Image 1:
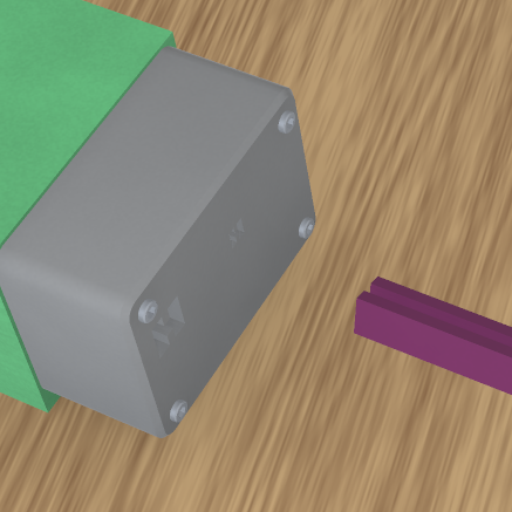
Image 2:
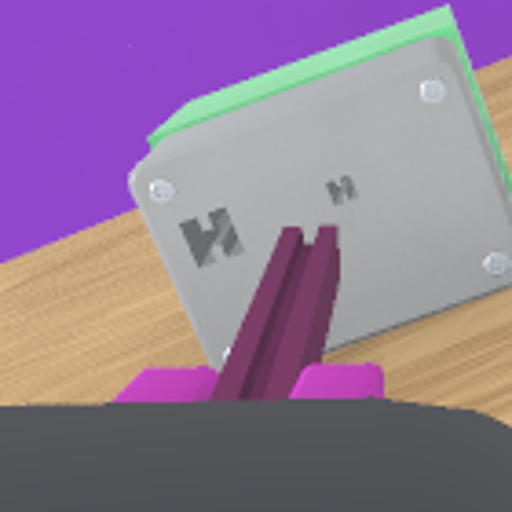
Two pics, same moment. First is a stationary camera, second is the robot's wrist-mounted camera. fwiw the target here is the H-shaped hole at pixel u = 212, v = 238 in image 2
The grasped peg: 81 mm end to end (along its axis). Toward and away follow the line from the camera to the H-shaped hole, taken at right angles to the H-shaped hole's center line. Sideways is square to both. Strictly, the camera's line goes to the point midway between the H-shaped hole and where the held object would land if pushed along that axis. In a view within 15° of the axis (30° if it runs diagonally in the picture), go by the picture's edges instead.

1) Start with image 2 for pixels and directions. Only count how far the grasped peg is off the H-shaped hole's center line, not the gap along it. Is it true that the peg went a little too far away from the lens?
No
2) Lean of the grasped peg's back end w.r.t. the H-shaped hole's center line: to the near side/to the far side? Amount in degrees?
0 deg
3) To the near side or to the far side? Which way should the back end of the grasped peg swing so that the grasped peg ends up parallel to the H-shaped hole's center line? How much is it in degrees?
0 deg
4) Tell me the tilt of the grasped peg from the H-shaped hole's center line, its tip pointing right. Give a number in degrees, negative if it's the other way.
0
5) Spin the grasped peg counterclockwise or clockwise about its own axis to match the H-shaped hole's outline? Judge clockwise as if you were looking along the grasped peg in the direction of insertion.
Counterclockwise
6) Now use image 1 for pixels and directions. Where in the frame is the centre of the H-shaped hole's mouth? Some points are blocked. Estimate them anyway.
[168, 327]
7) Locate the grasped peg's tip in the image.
[365, 304]
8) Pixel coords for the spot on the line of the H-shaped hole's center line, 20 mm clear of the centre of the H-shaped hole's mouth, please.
[265, 366]
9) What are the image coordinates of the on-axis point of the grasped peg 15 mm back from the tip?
[439, 333]
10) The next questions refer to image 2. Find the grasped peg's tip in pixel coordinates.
[312, 252]
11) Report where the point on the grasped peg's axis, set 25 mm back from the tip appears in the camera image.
[295, 303]
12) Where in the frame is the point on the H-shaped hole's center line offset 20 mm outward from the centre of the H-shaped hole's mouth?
[191, 271]
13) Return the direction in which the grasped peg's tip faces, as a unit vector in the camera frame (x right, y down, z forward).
[-0.03, -0.30, 0.95]
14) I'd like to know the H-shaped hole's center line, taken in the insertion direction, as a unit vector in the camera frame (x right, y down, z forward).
[-0.03, -0.30, 0.95]
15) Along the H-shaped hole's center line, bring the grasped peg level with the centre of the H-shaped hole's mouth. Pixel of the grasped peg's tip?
[327, 206]
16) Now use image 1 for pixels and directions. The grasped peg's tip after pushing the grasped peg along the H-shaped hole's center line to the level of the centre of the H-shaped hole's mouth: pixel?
[228, 251]
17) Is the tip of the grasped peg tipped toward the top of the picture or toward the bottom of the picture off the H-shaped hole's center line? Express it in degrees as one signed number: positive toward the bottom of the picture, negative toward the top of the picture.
0
